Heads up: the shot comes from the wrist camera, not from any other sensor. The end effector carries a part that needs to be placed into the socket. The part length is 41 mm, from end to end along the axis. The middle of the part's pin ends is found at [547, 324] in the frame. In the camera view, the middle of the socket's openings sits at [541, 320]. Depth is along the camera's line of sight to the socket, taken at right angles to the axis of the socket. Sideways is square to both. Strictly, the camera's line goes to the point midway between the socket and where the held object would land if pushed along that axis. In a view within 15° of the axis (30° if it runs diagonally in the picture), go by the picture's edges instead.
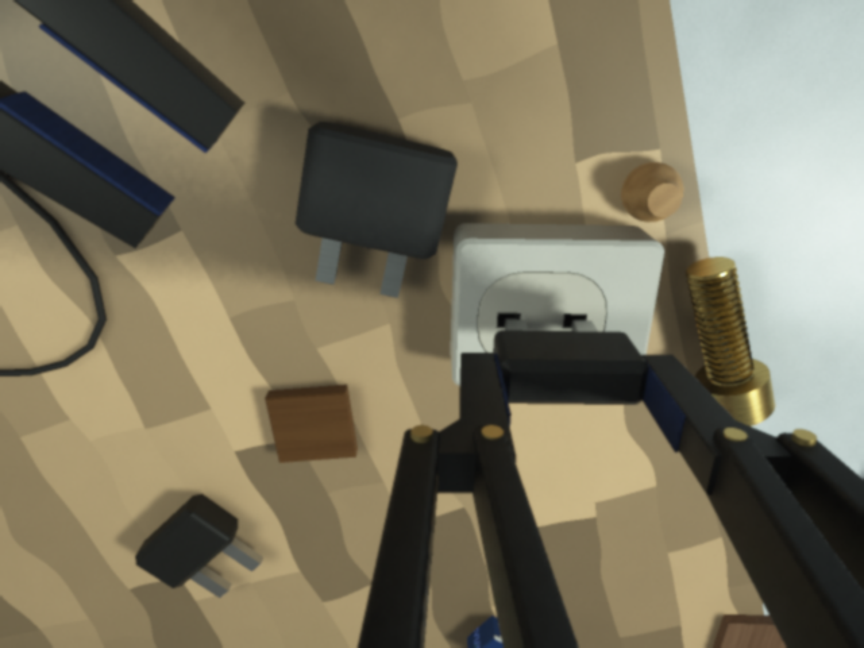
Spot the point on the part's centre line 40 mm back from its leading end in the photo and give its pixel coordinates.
[574, 385]
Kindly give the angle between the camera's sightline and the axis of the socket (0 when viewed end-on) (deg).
26°
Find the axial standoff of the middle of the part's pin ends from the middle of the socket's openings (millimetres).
1.3 mm
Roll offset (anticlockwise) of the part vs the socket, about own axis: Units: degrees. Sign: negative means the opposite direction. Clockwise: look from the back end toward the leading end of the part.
0
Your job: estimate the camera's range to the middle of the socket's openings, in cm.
20.5 cm
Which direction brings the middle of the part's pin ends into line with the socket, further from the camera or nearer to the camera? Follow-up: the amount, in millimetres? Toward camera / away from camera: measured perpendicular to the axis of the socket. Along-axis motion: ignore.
Nearer, 1.6 mm
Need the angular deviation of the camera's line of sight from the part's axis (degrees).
26°
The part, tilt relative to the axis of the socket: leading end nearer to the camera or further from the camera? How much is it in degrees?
0°
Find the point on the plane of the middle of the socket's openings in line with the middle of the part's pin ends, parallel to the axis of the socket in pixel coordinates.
[547, 323]
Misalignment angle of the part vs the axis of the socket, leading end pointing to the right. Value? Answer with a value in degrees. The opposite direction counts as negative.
0
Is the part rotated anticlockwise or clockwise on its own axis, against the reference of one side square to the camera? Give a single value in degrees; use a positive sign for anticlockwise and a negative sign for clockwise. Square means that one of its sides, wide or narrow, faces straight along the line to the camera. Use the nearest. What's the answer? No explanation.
-26
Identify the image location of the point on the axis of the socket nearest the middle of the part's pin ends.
[542, 322]
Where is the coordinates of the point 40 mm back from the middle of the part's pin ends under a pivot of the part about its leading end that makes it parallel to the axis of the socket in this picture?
[574, 384]
